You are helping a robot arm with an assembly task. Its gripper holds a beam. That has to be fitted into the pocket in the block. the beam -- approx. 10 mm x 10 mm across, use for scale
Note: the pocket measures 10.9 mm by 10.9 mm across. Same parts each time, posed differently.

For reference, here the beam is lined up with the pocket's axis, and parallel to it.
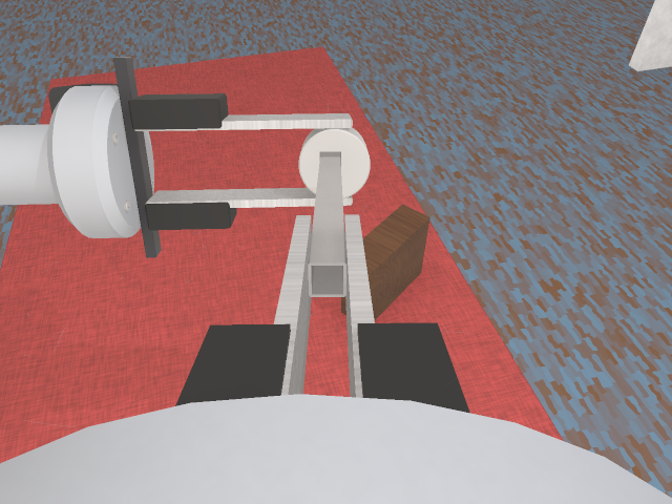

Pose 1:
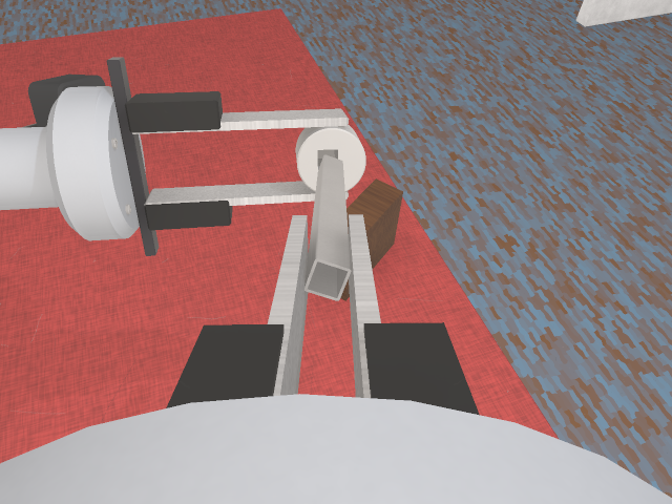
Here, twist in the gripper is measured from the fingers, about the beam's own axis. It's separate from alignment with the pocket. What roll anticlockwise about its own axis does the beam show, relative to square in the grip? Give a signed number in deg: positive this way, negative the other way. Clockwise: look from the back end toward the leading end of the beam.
-20

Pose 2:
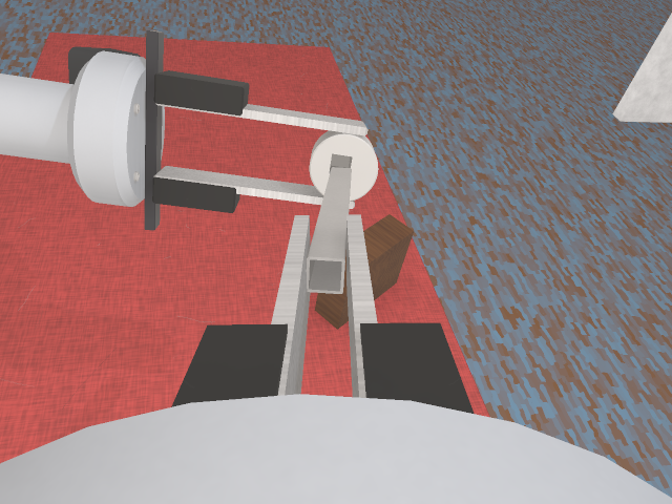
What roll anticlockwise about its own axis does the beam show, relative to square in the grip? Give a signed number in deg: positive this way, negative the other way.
-4

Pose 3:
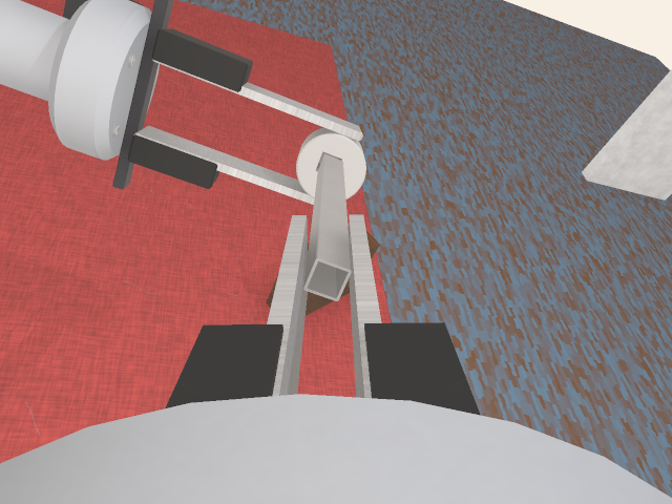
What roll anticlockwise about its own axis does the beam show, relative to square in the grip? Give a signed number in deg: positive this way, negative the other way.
-22

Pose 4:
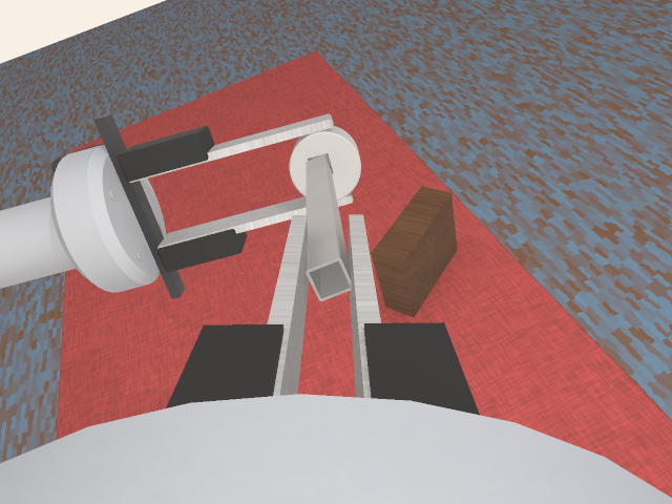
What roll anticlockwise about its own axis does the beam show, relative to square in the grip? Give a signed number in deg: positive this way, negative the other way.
22

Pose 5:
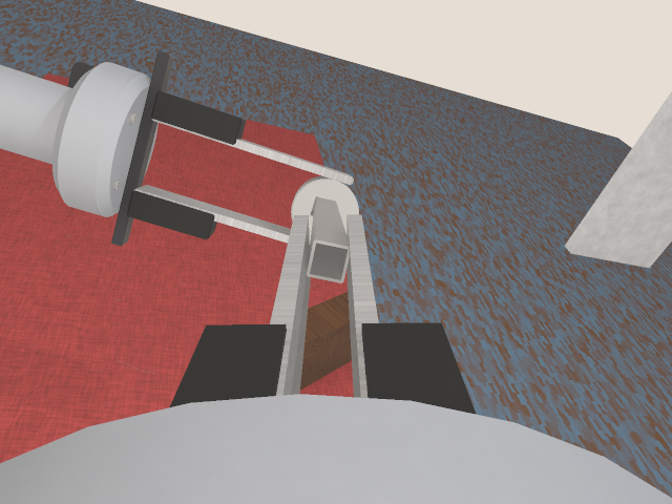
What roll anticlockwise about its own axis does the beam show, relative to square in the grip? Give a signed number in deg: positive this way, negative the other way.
-13

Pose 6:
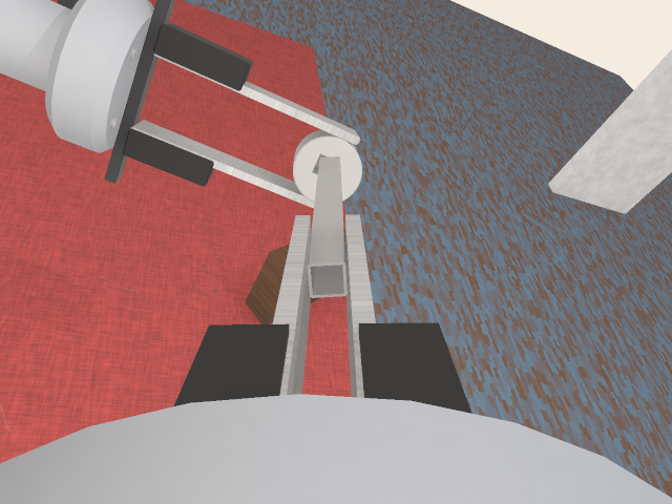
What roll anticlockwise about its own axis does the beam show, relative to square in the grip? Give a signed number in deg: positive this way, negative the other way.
3

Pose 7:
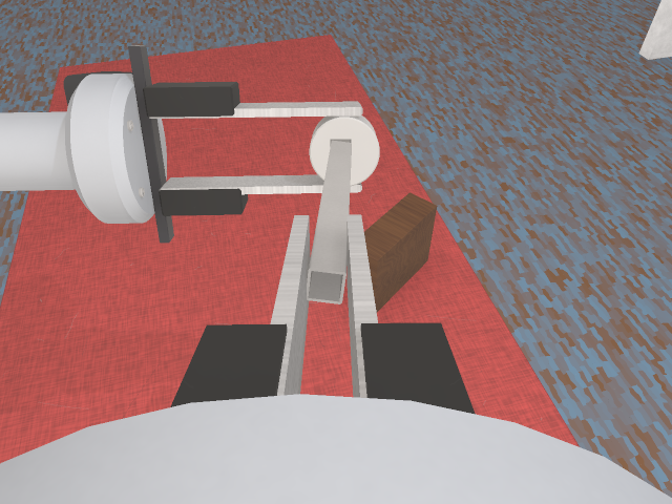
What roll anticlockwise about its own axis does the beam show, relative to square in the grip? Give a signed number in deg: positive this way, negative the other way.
-7
